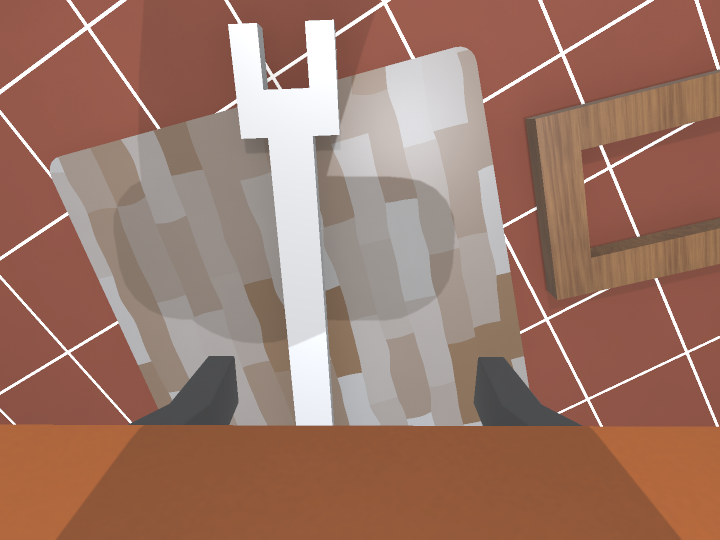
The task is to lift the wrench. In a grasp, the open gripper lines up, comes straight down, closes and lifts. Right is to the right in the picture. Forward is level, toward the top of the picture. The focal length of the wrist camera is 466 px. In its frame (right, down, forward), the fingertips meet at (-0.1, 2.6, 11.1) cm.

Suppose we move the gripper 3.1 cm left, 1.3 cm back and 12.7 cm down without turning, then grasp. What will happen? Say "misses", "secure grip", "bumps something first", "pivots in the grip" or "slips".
secure grip

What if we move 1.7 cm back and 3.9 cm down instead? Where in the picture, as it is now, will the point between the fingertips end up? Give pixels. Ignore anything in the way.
(356, 360)
